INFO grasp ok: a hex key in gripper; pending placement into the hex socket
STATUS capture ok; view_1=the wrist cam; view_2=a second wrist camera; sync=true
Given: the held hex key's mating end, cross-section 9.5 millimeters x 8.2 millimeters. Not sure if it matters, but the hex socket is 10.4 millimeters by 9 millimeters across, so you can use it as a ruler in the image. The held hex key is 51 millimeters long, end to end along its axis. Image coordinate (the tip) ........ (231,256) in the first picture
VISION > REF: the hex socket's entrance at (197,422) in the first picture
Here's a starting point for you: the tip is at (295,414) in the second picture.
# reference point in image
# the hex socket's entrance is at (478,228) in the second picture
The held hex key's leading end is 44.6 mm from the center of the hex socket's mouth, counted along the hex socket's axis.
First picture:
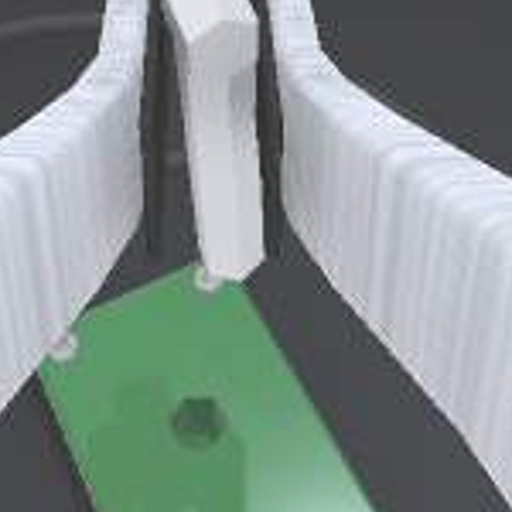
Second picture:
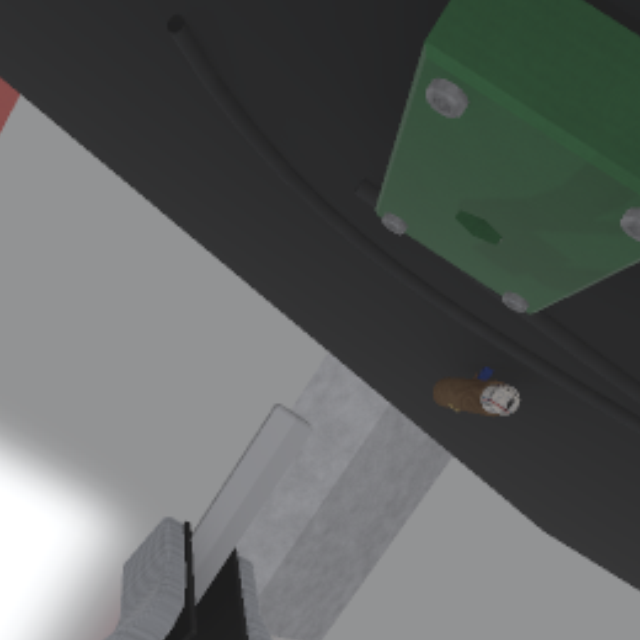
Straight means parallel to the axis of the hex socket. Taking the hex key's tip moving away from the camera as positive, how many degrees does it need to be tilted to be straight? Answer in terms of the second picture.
4°

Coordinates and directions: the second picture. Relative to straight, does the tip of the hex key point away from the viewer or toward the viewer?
toward

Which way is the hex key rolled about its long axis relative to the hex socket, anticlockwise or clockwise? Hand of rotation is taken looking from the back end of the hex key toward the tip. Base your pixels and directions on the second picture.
clockwise

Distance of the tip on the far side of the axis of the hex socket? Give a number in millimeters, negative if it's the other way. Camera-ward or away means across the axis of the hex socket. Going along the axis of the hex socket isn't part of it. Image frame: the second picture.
3

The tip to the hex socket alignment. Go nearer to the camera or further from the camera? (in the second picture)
nearer
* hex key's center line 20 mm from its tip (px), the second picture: (239,500)
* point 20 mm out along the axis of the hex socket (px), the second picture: (412,326)
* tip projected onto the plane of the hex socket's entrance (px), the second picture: (433,205)
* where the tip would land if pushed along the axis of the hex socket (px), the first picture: (235,384)

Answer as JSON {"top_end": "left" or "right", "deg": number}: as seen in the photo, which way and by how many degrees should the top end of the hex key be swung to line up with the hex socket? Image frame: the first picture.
{"top_end": "right", "deg": 2}

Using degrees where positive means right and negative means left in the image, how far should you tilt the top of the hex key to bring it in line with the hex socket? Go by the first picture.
2°
